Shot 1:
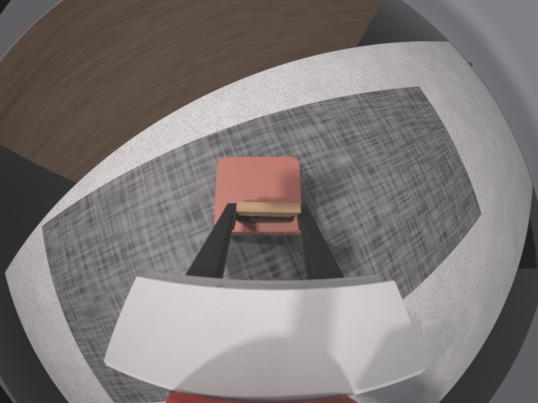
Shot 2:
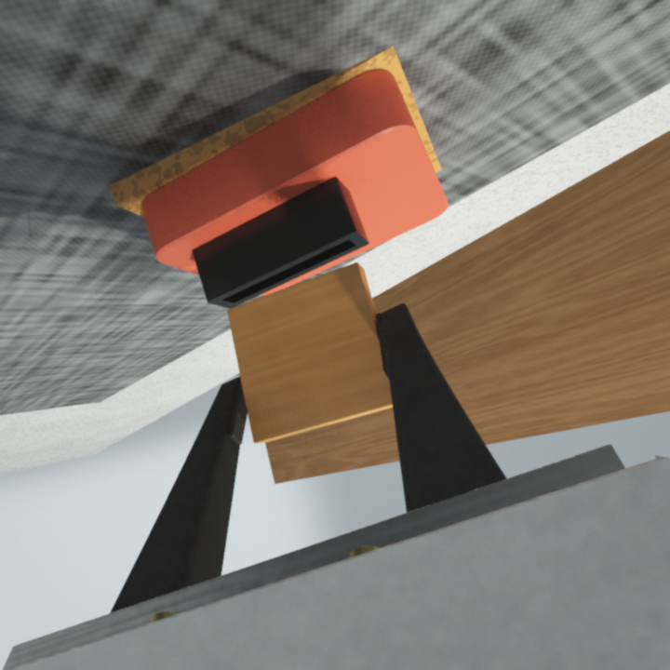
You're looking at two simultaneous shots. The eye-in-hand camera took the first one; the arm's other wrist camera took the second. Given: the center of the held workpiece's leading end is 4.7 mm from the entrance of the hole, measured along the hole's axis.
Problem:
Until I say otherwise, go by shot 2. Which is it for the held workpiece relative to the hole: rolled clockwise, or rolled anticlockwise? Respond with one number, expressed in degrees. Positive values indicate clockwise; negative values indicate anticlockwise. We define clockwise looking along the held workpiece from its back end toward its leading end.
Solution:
1

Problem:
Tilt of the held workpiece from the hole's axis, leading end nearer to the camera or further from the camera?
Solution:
further

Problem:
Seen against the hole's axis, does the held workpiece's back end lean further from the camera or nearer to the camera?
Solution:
nearer

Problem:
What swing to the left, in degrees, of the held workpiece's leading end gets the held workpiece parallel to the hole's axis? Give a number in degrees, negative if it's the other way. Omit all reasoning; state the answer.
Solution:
5

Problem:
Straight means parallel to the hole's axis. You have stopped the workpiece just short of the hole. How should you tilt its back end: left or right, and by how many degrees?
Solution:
Right, 5°
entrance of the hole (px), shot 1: (265, 213)
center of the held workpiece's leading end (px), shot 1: (264, 212)
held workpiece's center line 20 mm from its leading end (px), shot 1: (266, 210)
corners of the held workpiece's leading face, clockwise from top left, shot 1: (239, 208), (289, 209), (289, 216), (239, 215)
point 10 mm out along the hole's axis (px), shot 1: (265, 211)
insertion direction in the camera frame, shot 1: [-0.05, 0.21, 0.98]
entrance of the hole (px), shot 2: (287, 273)
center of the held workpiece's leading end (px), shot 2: (293, 288)
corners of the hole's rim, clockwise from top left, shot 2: (221, 299), (349, 239), (356, 245), (233, 303)
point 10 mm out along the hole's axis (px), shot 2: (299, 307)
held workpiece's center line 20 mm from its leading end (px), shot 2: (310, 359)
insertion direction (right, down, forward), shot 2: [-0.32, -0.92, 0.20]
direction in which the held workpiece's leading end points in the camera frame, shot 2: [-0.24, -0.94, 0.24]
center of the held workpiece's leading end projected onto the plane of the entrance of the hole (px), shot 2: (288, 273)
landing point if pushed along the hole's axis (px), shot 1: (264, 213)
